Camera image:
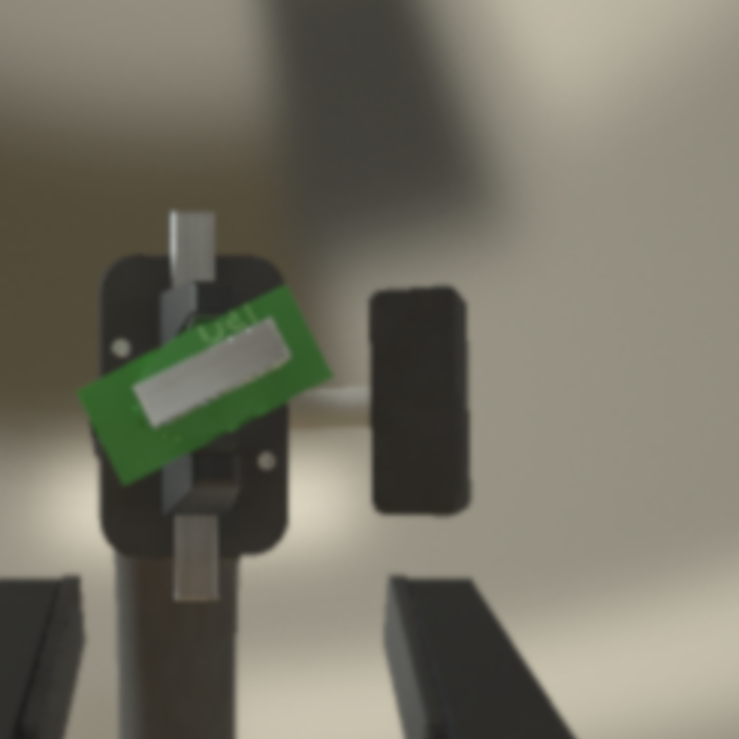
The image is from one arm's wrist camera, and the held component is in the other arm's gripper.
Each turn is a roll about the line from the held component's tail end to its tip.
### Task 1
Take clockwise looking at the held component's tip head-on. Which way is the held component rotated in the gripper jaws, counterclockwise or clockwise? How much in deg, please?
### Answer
Counterclockwise, 27°
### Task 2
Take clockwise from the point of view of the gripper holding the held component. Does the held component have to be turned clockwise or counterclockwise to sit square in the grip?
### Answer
Counterclockwise
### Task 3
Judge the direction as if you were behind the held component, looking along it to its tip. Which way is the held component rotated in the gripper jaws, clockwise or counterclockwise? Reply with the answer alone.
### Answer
Clockwise
